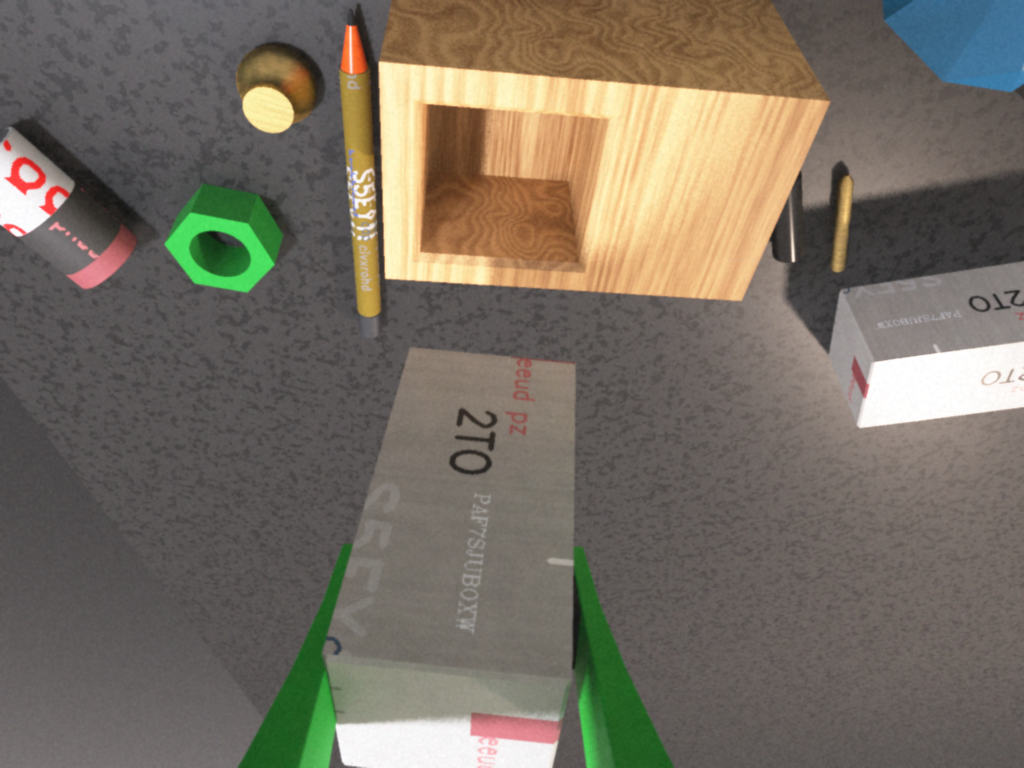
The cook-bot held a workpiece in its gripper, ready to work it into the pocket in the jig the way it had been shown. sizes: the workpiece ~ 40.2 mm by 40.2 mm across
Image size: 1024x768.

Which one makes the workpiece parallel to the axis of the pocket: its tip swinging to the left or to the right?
left
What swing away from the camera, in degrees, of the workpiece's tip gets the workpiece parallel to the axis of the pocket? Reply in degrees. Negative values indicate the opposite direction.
-8.5
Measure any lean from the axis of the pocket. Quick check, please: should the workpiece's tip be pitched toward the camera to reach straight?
Yes
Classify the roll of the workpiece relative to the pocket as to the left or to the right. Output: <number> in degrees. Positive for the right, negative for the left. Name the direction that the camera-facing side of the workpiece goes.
-2.5
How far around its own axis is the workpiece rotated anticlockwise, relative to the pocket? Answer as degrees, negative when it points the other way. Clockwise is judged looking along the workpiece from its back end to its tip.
2.5
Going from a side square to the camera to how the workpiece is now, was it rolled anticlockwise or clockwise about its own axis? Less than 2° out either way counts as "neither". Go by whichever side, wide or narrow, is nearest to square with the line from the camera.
anticlockwise
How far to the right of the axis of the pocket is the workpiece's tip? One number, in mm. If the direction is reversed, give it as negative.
-5.5
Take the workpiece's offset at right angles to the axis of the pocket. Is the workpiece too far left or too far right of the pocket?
left
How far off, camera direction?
36.3 mm too far from the camera.
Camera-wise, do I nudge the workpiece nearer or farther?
nearer
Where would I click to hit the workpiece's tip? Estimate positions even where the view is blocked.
(489, 413)
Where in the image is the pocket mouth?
(507, 195)
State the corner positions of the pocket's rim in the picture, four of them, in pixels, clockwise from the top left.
(421, 107), (610, 123), (579, 267), (419, 257)
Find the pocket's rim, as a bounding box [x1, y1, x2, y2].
[419, 107, 610, 267]
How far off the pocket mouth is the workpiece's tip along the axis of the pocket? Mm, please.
44.1 mm
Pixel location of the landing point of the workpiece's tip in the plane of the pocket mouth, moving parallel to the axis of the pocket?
(489, 297)
